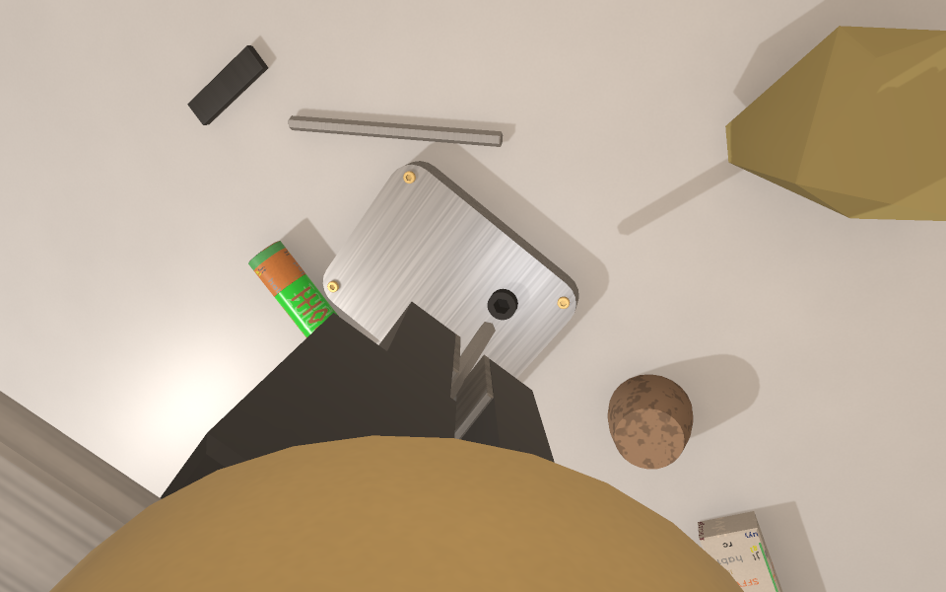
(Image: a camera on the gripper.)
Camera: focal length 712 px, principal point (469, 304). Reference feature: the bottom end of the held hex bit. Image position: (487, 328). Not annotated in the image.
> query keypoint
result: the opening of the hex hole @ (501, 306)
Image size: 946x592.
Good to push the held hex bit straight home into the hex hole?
Yes. It's lined up and straight, so guide it straight in.
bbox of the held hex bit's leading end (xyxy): [480, 321, 495, 335]
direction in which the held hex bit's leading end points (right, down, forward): [0.25, -0.32, 0.92]

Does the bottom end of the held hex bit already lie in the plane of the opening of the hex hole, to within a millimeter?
no
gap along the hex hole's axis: 2.16 cm
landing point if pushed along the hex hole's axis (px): (502, 306)
